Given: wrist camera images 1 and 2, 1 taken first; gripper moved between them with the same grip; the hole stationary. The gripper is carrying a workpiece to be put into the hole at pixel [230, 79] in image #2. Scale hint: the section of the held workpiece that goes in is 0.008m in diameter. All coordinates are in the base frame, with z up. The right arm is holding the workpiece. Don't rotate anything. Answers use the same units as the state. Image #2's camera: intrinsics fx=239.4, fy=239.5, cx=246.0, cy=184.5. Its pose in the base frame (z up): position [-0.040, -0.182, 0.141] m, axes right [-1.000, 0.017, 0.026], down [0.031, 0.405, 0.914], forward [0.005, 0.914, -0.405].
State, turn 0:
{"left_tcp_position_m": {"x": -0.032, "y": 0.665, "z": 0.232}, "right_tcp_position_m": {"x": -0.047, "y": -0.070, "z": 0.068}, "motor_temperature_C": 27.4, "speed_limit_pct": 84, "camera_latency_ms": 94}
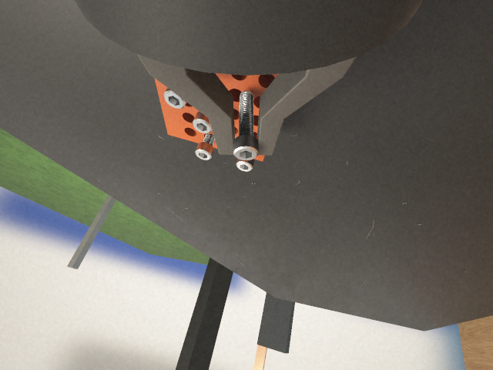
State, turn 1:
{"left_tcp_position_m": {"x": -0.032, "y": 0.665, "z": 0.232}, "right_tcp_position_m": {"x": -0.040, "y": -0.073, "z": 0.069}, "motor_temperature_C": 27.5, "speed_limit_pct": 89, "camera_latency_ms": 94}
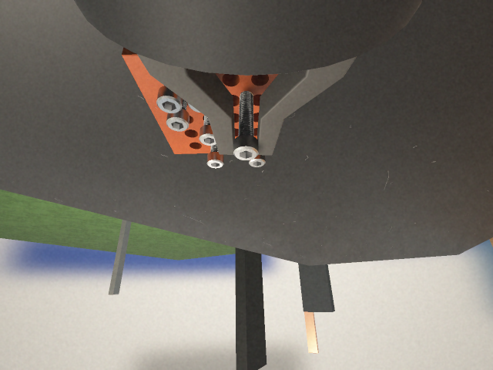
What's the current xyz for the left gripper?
{"x": -0.032, "y": 0.665, "z": 0.232}

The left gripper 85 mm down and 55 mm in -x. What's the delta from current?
{"x": -0.055, "y": 0.000, "z": -0.085}
